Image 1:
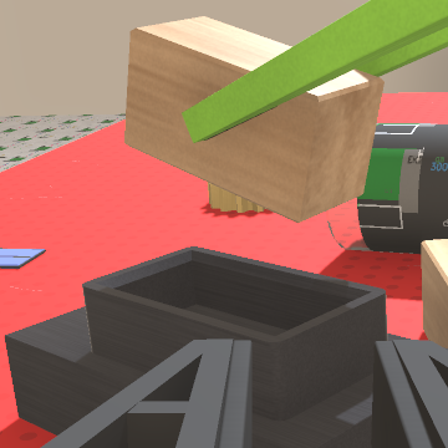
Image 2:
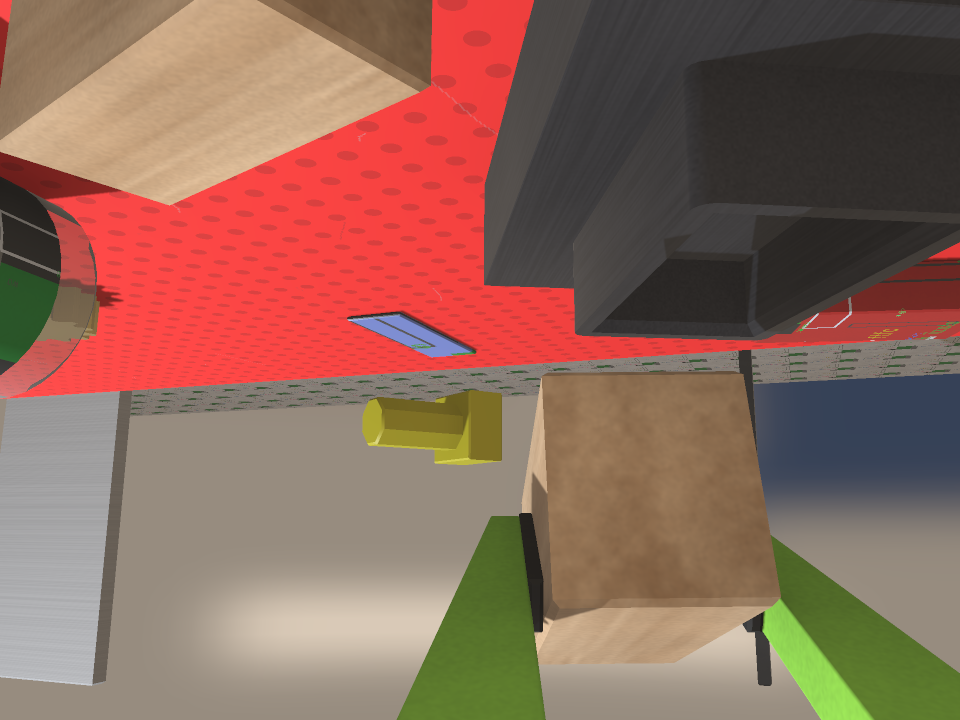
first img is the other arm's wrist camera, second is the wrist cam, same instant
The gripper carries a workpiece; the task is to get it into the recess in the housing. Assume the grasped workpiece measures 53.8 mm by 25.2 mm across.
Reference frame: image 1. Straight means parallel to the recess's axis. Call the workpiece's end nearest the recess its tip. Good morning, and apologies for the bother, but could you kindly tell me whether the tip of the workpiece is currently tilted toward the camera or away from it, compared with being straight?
Away
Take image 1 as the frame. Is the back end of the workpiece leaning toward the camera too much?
Yes
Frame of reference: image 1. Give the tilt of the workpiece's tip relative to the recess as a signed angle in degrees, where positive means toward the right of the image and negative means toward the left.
-11°
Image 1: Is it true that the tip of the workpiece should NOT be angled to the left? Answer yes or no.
yes
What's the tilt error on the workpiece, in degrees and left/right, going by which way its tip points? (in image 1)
11° left
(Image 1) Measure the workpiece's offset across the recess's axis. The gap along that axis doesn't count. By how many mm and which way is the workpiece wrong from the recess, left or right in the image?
5.5 mm right
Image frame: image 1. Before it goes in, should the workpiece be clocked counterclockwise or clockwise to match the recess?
clockwise
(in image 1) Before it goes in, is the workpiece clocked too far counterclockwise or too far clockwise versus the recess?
counterclockwise
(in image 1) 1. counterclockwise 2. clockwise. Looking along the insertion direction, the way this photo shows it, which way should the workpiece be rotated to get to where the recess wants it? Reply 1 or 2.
2
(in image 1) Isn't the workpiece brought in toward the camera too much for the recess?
No
